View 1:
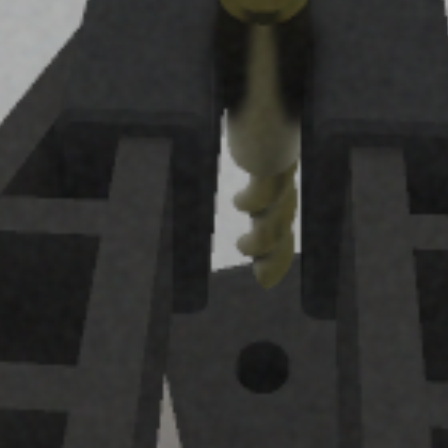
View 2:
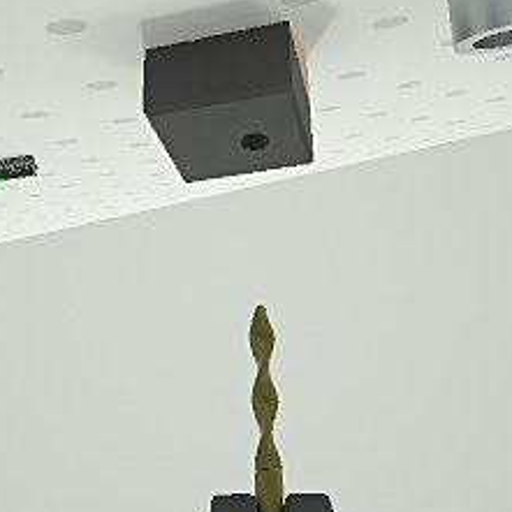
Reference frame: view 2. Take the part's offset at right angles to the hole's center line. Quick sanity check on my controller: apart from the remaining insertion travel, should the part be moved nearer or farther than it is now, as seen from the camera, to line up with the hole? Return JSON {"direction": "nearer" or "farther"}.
{"direction": "nearer"}

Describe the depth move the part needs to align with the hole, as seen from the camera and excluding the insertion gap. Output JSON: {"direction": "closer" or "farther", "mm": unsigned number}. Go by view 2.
{"direction": "closer", "mm": 0.8}

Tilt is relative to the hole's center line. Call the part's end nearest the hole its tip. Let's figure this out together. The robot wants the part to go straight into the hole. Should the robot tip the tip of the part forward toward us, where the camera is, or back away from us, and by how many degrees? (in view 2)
Forward toward us, 2 degrees.

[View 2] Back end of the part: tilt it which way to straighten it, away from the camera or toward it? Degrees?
Away from the camera, 2°

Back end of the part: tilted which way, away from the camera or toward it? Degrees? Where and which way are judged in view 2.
Toward the camera, 2°
